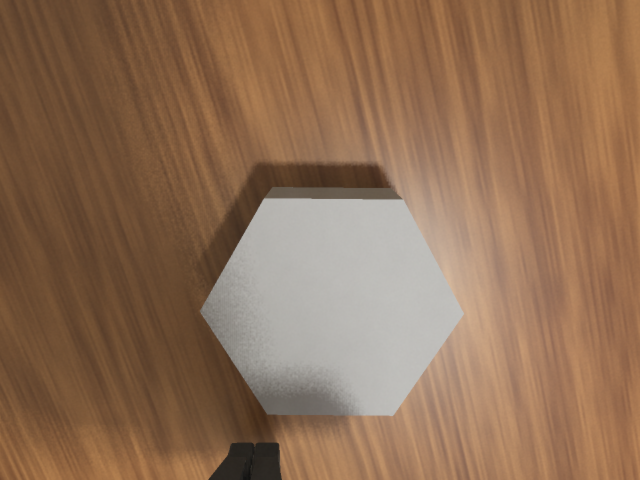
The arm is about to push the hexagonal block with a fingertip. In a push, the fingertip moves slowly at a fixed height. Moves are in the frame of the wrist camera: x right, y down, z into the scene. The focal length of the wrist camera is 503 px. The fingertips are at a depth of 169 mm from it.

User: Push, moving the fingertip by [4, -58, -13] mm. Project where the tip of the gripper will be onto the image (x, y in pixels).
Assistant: [262, 289]

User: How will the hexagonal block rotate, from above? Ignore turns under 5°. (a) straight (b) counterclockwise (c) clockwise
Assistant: c
